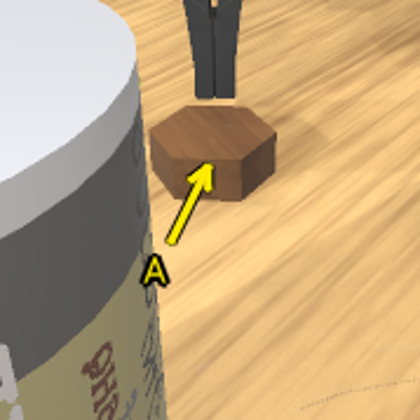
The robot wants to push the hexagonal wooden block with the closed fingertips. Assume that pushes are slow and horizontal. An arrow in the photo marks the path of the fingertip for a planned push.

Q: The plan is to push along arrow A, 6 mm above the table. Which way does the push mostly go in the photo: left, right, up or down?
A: up

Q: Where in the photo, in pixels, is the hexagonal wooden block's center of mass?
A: (212, 150)

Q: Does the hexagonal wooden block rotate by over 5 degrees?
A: No
